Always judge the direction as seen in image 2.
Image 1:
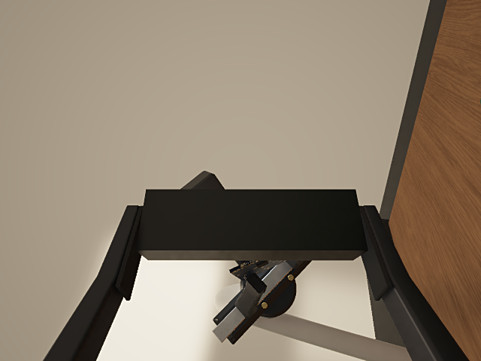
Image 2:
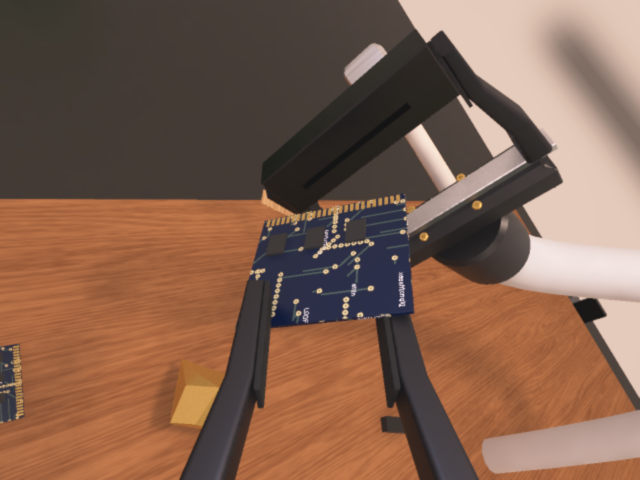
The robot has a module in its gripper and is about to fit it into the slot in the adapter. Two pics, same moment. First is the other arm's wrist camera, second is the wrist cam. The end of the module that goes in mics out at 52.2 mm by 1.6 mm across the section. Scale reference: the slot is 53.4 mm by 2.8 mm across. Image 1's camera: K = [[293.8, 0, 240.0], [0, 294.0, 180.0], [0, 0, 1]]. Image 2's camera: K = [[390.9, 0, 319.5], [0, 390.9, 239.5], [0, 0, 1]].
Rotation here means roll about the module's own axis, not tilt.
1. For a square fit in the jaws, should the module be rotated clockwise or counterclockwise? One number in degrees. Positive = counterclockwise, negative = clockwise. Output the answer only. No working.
-21
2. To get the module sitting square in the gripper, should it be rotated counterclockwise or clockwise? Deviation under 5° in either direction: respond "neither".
clockwise
